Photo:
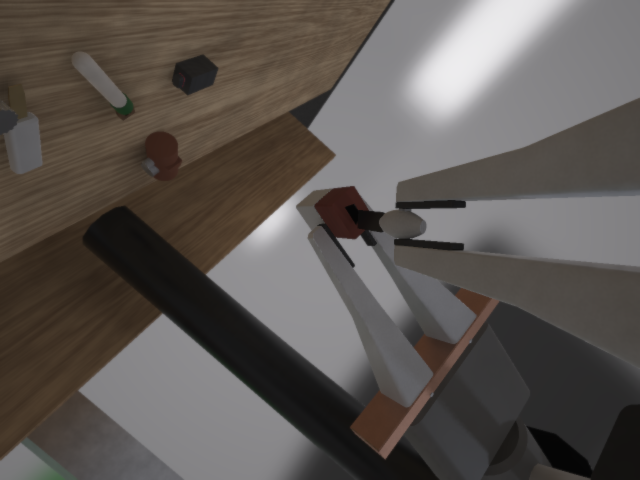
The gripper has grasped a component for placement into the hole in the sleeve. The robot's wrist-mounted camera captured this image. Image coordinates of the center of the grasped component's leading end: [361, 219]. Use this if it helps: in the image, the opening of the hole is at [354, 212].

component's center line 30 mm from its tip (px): [411, 225]
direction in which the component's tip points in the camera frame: [-0.46, -0.10, 0.88]
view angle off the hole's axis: 36 degrees
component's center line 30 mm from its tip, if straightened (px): [416, 220]
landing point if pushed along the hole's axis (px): [358, 219]

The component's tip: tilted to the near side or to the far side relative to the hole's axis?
far side

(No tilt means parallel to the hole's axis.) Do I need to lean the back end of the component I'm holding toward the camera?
No.

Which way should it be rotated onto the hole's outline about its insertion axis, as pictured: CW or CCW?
CCW

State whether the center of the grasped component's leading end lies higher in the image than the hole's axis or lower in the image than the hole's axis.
lower

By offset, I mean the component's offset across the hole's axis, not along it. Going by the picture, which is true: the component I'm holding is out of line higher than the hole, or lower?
lower

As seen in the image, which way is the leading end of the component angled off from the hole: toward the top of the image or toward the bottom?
top

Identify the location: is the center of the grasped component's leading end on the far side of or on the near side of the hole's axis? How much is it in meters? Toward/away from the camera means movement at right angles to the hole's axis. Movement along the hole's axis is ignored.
far side, 0.002 m
